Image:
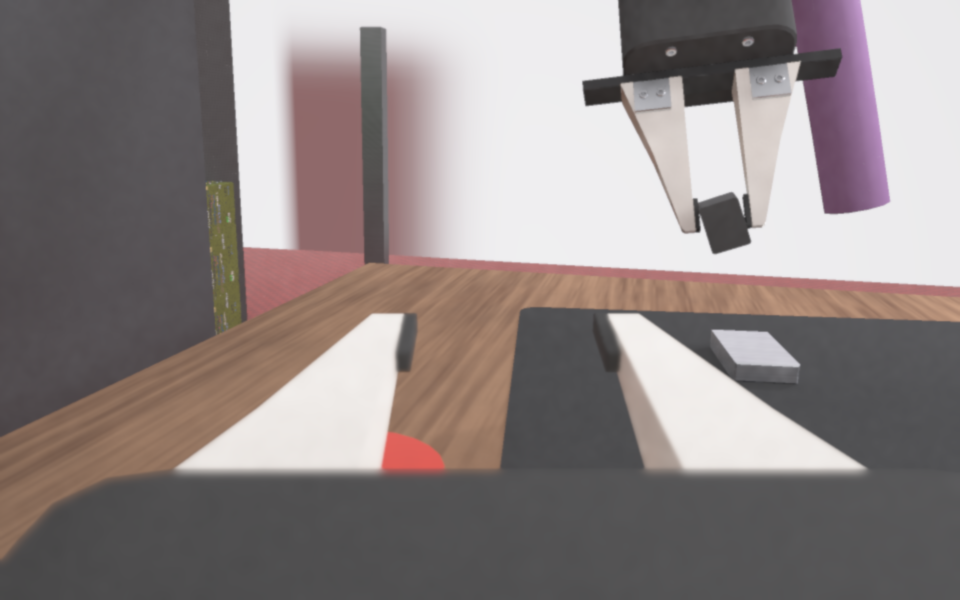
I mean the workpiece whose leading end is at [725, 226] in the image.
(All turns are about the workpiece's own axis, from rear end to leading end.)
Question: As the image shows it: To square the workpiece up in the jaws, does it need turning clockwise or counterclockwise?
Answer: clockwise

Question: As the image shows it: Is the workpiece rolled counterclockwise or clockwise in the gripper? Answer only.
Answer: counterclockwise
